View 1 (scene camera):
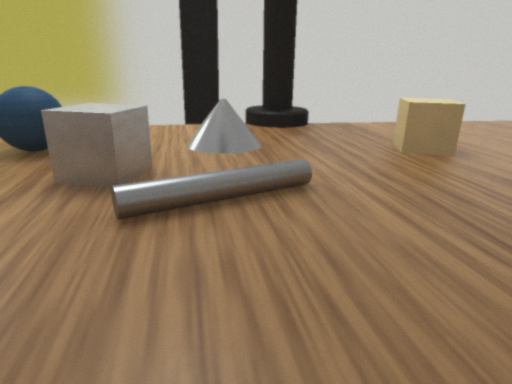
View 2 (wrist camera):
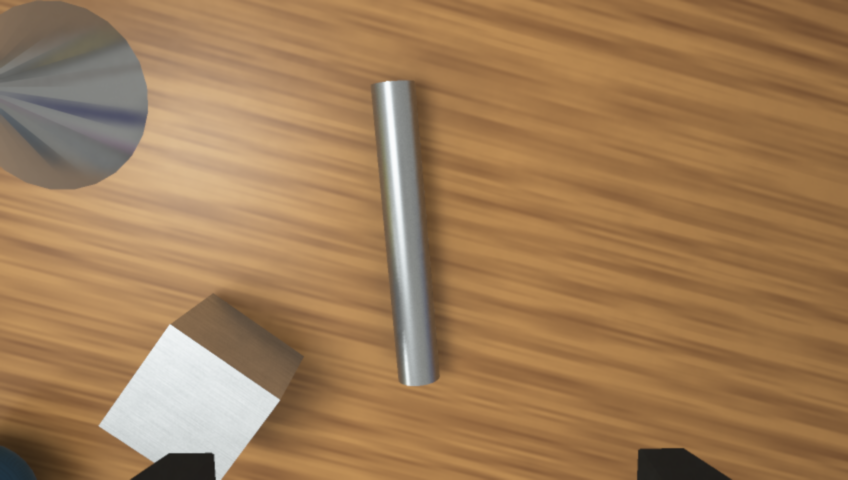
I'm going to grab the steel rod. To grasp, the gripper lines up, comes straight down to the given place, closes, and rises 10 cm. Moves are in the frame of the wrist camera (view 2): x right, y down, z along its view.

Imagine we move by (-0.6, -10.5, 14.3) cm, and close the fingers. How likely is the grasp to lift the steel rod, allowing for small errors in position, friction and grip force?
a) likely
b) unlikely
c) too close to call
b

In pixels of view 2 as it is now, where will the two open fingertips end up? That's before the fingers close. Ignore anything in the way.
(319, 74) and (502, 72)

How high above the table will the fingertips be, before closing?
1.3 cm

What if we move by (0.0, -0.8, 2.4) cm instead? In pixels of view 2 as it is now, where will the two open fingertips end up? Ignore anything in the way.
(253, 390) and (598, 387)
